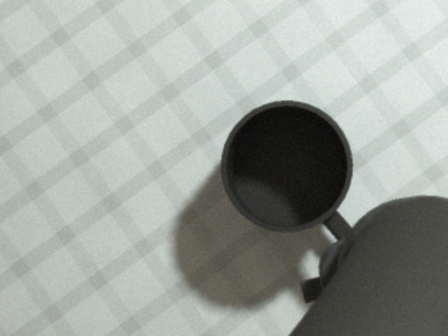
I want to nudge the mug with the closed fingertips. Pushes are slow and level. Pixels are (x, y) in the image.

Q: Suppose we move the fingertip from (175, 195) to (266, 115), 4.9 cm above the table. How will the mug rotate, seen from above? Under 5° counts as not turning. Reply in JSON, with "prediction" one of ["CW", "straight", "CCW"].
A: {"prediction": "CW"}
